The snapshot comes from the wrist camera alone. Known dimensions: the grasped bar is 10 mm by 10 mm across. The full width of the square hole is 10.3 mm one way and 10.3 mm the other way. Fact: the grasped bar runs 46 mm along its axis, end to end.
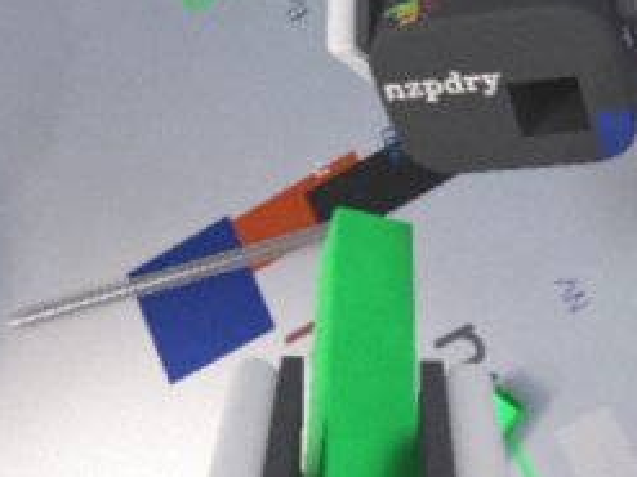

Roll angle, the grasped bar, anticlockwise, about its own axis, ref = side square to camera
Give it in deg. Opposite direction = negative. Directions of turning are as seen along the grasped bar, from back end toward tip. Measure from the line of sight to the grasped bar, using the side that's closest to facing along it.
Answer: -13
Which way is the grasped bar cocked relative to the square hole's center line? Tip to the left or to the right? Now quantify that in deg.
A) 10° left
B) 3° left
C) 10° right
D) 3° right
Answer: A
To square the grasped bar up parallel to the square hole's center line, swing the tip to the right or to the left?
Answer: Right
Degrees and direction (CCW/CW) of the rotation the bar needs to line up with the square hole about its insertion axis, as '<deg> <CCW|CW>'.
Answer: 32 CCW
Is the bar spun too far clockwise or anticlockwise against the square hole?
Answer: clockwise
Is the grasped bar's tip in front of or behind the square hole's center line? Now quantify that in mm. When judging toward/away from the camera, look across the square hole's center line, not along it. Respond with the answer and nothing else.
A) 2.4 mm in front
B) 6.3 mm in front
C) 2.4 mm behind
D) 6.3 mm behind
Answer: C
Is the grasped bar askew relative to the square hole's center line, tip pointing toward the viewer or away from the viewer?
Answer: Away
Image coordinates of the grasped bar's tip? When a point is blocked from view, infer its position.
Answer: [365, 245]
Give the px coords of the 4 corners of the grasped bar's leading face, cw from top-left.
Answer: [336, 206], [414, 223], [392, 281], [317, 266]
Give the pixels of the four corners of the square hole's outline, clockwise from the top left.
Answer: [505, 83], [577, 75], [592, 130], [522, 136]
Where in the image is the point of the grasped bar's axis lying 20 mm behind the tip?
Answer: [362, 361]
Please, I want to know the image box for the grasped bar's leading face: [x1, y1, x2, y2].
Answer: [317, 206, 414, 281]
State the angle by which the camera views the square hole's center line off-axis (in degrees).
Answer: 42°
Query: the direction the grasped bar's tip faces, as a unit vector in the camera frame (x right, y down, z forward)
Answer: [0.02, -0.53, 0.84]
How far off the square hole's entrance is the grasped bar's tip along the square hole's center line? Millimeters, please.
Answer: 30.5 mm
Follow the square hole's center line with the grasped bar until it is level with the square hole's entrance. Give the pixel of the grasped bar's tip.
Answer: [410, 88]
